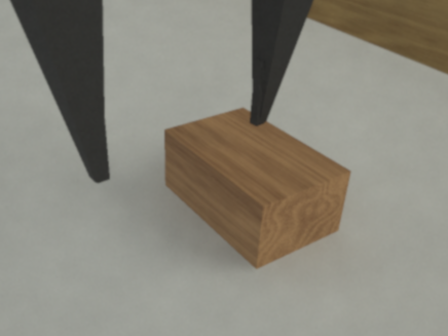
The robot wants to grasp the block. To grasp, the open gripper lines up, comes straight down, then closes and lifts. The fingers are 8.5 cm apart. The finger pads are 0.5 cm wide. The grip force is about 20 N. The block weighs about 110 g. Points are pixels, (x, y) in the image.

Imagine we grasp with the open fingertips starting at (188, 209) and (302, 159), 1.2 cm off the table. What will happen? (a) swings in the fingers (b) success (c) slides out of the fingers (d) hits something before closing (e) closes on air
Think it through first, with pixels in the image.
Way in: clear.
The fingers overlap it by 2.5 cm from their tips.
Width at the pads: 5.5 cm
Once gripped, the pads press on it head-on.
Weight: about 110 g
Center of mass: (249, 178), 0.4 cm horizontally from the middle of where it's gripped
The pads can hold that.
Answer: b
